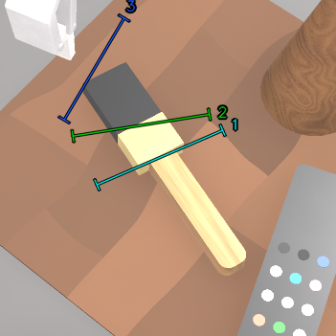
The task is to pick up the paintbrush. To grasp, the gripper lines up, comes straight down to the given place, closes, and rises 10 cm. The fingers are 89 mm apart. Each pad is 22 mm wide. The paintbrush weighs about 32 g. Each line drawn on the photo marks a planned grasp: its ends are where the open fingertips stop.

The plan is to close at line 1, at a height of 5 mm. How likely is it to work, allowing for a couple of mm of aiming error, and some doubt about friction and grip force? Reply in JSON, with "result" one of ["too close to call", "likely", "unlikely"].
{"result": "likely"}
